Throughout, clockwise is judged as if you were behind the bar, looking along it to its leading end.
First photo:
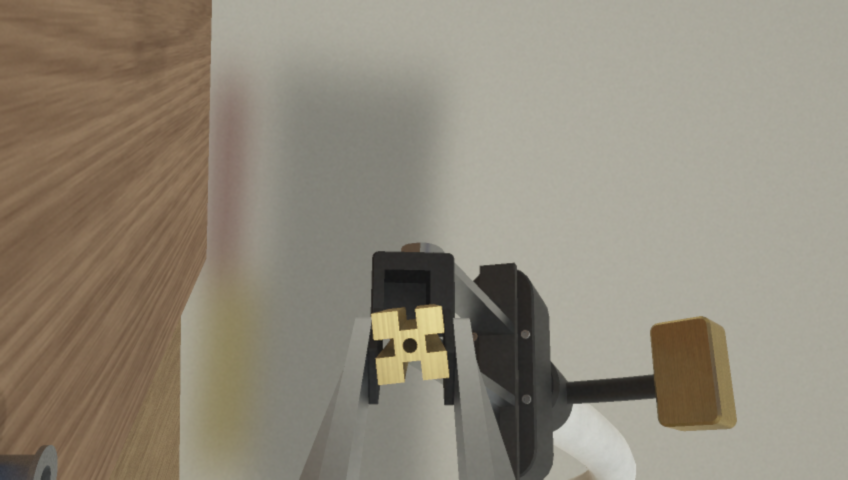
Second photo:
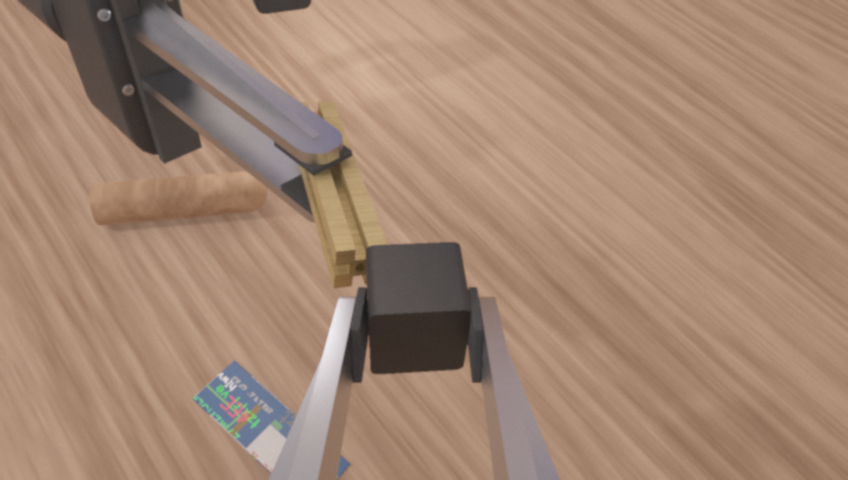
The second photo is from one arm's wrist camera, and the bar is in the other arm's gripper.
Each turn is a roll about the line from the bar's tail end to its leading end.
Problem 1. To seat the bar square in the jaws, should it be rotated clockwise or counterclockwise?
Clockwise
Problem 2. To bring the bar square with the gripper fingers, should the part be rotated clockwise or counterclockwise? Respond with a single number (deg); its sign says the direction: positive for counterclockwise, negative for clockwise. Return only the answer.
-7
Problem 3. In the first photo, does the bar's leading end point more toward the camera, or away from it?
Away
